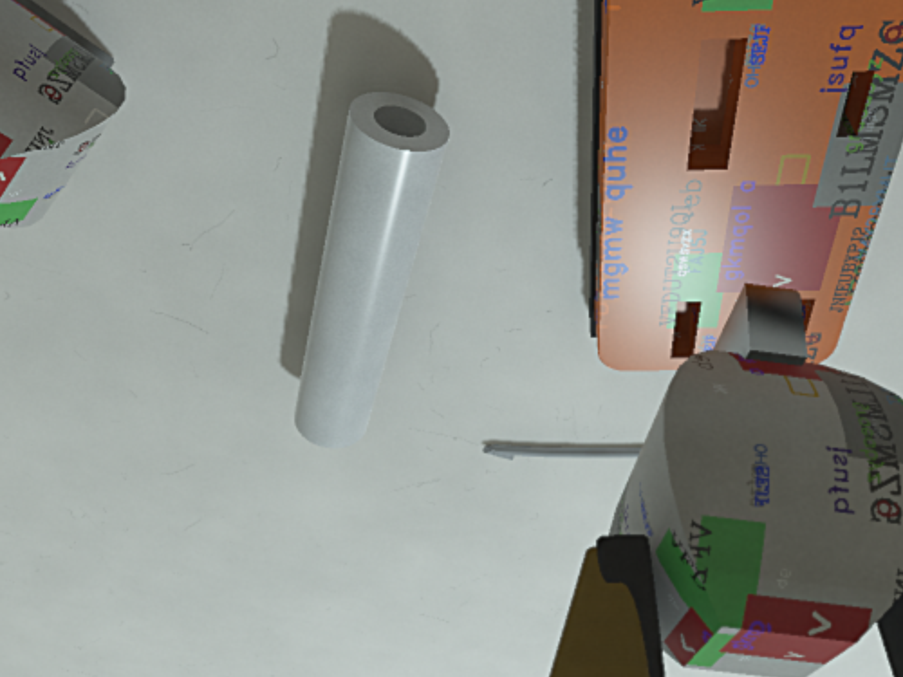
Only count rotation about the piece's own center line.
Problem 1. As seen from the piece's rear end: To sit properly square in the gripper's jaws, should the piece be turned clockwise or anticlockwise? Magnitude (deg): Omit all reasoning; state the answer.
anticlockwise, 8 degrees

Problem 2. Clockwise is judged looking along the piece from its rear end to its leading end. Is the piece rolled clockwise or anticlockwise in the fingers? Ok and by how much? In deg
clockwise, 8 degrees

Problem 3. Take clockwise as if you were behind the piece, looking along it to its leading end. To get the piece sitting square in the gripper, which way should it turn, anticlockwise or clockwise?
anticlockwise
